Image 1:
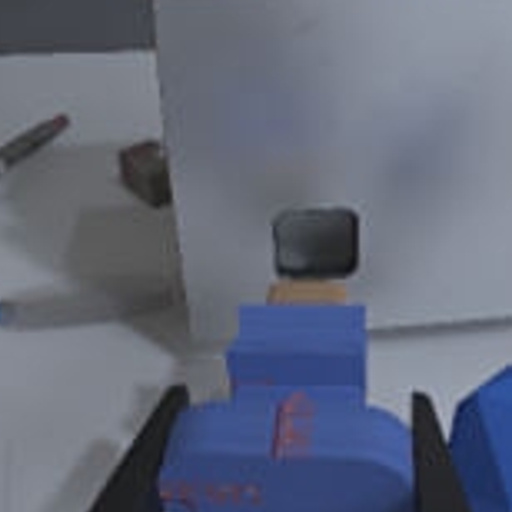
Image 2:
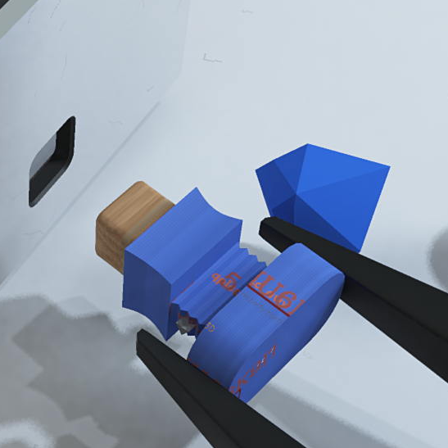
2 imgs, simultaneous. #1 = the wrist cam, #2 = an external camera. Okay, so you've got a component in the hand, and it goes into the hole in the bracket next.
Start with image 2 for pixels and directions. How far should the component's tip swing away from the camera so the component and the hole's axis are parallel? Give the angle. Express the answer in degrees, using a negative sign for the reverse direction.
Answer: -6
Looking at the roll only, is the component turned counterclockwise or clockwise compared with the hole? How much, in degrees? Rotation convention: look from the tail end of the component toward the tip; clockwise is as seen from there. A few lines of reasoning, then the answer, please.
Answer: Across its tip, its midline runs from (95, 235) to (139, 197)
Matched to the hole, that would run from (95, 235) to (139, 198)
So it's rolled about 2° counterclockwise
Final answer: 2° counterclockwise
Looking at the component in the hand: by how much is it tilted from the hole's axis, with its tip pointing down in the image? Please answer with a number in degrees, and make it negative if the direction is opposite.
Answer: -8
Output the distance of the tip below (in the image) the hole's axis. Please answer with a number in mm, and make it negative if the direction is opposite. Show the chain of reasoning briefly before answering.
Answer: Tip at (117, 216), hole at (52, 162)
Gap along the axis ≈ 21.2 mm
Pushed straight in, it lands at (43, 176)
Its miss has a component of 16.8 px down in the image
Scale that way ≈ 4.13 px/mm
Offset = 16.8 / 4.13 = 4.1 mm
Final answer: 4.1
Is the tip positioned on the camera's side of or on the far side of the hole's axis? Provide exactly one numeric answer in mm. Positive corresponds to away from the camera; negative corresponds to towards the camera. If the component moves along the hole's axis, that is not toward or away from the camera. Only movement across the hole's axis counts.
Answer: -0.2
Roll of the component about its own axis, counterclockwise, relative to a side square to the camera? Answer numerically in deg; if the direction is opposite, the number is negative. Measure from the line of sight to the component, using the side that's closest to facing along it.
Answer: -29
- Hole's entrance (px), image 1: (316, 246)
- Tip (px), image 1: (310, 311)
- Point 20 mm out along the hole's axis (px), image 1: (325, 298)
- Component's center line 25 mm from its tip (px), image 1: (299, 393)
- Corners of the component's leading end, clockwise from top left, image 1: (270, 281), (345, 281), (347, 340), (276, 339)
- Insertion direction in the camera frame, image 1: [-0.15, -0.53, 0.83]
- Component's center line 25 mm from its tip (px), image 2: (197, 276)
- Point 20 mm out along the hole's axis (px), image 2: (121, 199)
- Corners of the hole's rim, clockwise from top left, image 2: (74, 114), (71, 162), (30, 209), (31, 161)
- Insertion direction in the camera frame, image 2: [-0.83, -0.45, 0.33]
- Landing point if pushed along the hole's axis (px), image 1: (301, 254)
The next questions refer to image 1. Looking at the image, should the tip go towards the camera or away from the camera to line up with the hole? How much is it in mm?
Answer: 1.8 mm towards
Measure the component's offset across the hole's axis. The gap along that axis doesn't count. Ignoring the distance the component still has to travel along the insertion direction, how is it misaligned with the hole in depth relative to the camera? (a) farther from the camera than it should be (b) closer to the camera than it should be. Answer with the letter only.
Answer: a
